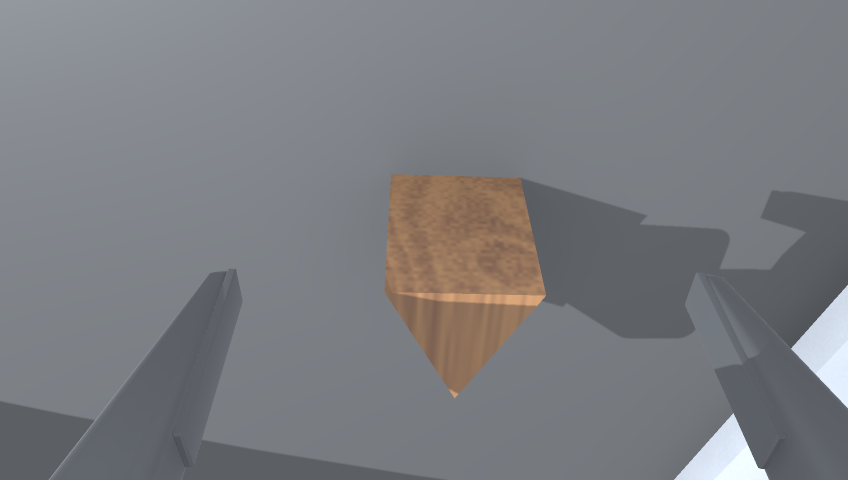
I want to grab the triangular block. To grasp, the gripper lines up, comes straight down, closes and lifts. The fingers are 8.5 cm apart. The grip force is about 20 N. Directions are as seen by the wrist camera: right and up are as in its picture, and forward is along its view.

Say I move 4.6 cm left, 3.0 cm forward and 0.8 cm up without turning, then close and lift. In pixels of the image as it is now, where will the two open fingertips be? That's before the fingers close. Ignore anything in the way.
(79, 243) and (443, 246)

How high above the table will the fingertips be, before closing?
1.6 cm

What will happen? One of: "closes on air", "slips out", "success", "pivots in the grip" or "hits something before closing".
hits something before closing

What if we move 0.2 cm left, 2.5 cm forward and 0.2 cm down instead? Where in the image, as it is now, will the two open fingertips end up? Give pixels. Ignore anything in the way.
(260, 284) and (634, 287)

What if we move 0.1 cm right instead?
(244, 284) and (694, 287)

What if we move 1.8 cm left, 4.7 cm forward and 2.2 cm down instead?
(222, 359) and (549, 361)
